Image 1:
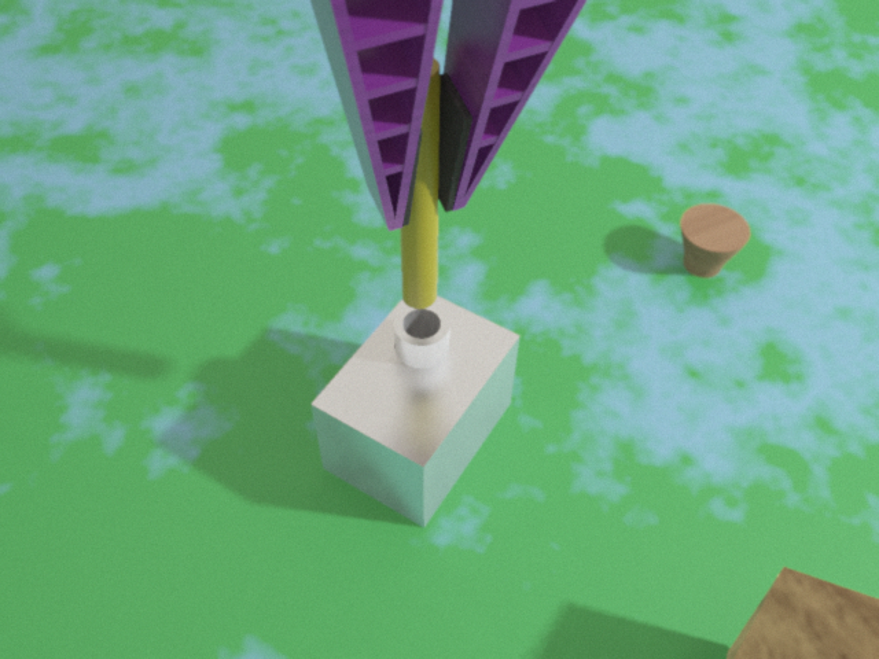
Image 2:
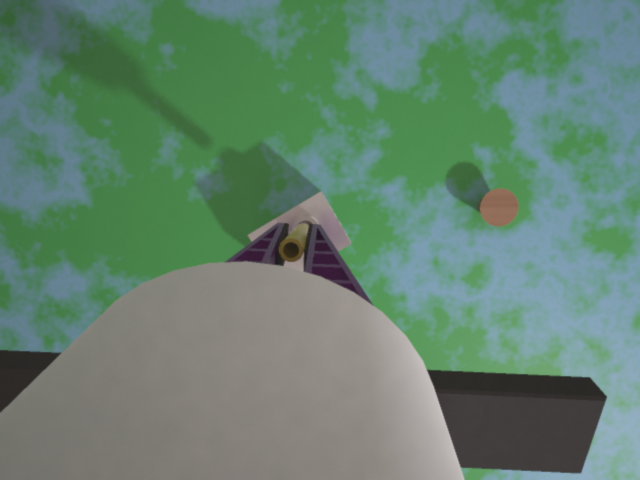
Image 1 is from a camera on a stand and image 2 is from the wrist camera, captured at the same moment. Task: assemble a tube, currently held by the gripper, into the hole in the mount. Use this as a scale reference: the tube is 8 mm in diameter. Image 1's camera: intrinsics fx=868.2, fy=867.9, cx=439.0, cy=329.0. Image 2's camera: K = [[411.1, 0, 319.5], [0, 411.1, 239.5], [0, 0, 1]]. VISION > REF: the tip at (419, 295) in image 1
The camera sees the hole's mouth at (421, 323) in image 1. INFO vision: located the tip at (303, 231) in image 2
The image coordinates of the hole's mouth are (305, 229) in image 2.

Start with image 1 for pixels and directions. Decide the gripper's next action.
It's lined up and straight, so slide it straight in.
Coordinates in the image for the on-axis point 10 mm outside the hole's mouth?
(421, 296)
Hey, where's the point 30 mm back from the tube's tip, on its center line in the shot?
(418, 198)
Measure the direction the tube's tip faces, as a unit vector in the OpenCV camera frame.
[-0.01, 0.62, 0.78]
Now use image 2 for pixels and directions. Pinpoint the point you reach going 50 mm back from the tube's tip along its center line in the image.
(294, 245)
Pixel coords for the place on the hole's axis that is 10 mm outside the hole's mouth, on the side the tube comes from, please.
(304, 231)
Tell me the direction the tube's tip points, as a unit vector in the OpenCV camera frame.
[0.02, -0.12, 0.99]
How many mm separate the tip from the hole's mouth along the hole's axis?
10.3 mm
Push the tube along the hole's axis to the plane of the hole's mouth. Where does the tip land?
(304, 229)
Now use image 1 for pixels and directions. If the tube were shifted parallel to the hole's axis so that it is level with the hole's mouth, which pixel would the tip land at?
(419, 324)
